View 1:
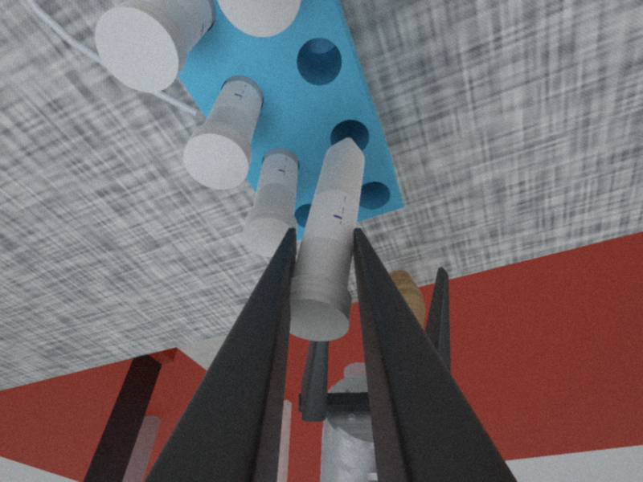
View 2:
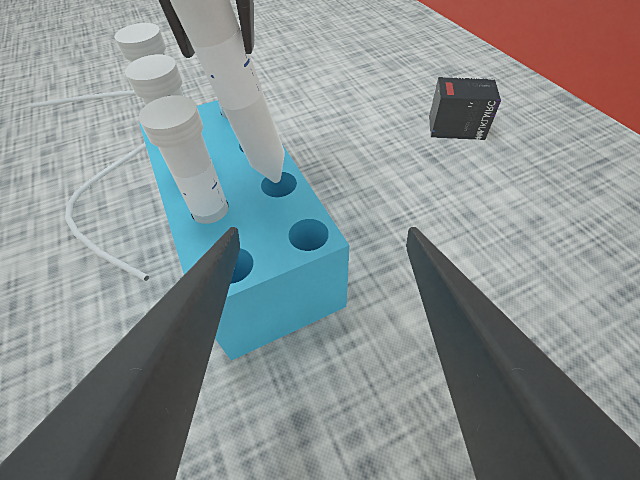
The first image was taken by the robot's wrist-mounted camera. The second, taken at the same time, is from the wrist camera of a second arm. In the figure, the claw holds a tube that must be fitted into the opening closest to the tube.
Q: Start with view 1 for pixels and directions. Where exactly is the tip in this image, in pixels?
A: (348, 141)

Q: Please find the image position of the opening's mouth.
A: (349, 138)

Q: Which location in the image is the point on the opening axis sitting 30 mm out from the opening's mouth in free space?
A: (352, 166)

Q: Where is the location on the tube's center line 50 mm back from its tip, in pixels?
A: (337, 197)

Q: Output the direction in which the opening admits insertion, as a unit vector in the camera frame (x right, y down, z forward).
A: [0.00, -0.69, 0.73]

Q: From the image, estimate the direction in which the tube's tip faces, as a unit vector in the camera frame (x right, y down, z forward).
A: [0.16, -0.70, 0.69]

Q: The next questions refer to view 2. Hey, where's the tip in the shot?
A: (276, 179)

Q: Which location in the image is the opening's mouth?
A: (278, 184)

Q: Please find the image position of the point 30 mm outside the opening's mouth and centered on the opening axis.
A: (271, 144)

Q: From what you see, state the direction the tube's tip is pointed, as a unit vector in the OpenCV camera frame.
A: [0.19, 0.55, 0.81]

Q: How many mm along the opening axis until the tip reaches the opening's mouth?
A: 4 mm

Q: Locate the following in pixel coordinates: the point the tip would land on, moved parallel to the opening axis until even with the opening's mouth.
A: (277, 184)

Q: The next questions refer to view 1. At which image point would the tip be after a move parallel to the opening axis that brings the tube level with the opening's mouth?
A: (348, 138)

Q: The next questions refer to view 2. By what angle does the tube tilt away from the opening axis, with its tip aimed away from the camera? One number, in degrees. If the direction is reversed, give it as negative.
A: 1

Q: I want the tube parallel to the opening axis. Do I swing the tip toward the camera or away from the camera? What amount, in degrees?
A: Toward, 1°

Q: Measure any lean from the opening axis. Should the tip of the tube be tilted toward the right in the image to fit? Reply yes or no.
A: no

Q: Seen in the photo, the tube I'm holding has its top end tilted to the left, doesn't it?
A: Yes

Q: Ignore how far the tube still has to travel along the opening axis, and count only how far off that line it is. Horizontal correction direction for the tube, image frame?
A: right

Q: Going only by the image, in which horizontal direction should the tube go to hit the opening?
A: Rightward
